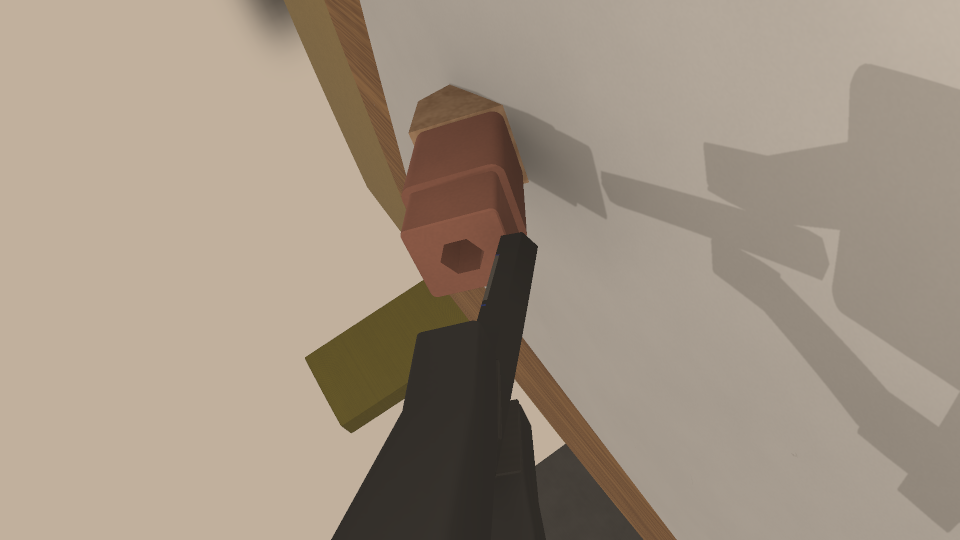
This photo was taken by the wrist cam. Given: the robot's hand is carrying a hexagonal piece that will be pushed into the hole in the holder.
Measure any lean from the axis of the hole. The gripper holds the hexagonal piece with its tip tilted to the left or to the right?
The tip is tilted to the right.

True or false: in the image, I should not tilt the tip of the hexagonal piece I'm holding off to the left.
False

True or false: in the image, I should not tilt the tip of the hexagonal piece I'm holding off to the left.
False

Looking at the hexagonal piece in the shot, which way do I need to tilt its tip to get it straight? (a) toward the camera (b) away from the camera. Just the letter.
a

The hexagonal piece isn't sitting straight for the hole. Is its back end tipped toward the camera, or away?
Toward

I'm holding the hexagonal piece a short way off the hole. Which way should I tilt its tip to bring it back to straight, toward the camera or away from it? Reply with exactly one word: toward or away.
toward

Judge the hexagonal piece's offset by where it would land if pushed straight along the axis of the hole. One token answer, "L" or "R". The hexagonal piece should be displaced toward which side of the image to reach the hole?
L

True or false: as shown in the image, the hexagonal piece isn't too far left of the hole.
True

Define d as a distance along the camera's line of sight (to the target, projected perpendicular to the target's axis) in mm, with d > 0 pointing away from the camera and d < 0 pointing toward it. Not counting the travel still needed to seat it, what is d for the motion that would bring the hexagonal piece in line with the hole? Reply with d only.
5

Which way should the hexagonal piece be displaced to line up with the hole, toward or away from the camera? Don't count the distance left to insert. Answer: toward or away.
away
